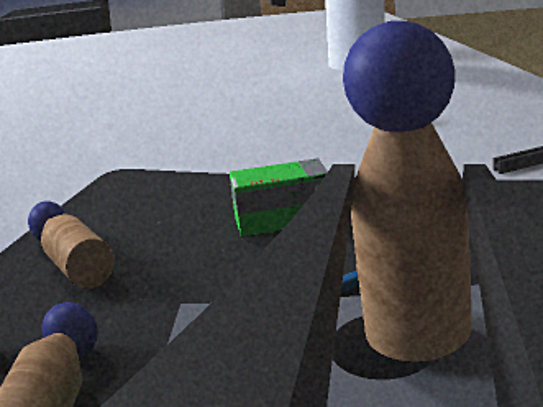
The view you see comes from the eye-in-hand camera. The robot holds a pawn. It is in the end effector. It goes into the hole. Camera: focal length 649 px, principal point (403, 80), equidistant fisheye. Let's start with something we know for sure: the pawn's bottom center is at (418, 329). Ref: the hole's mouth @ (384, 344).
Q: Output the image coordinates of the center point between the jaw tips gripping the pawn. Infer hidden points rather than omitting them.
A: (409, 172)

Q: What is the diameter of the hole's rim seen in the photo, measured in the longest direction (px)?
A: 112

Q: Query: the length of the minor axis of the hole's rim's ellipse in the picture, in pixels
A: 67

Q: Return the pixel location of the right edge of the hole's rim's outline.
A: (440, 341)

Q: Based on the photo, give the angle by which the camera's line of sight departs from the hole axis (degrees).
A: 52

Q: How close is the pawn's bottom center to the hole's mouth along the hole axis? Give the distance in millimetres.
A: 4 mm

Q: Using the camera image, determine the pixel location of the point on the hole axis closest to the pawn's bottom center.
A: (383, 331)

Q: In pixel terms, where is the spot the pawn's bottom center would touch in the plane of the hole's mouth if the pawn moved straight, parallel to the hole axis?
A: (419, 342)

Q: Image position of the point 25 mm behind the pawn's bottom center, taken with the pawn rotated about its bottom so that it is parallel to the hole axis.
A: (416, 232)

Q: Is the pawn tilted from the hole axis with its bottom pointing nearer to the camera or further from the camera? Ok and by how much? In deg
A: 0°

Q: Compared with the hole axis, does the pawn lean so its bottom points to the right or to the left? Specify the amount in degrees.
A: 2° right

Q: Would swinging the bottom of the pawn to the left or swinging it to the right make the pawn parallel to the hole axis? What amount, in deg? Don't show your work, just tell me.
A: 2° left

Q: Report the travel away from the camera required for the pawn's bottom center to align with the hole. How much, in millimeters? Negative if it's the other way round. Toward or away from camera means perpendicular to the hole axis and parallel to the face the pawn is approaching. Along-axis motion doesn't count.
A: 0
